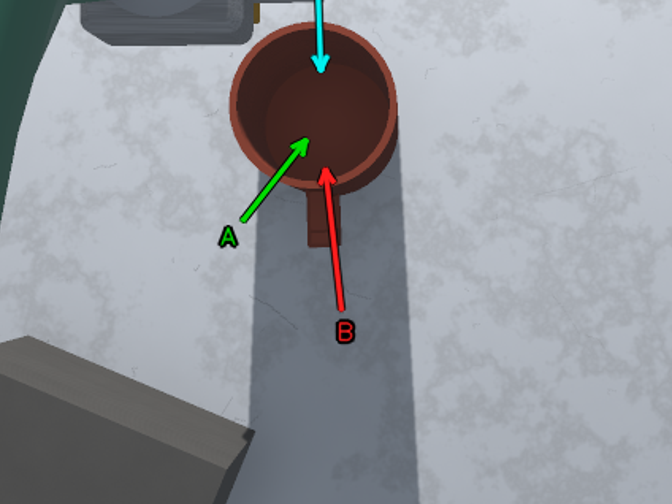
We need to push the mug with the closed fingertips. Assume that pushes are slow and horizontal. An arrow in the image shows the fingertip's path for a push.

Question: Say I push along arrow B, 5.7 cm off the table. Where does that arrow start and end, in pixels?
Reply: From (341, 309) to (325, 169)

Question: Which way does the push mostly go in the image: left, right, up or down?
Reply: up

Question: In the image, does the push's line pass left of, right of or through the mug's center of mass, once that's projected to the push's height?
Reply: Through it

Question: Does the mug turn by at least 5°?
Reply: No.
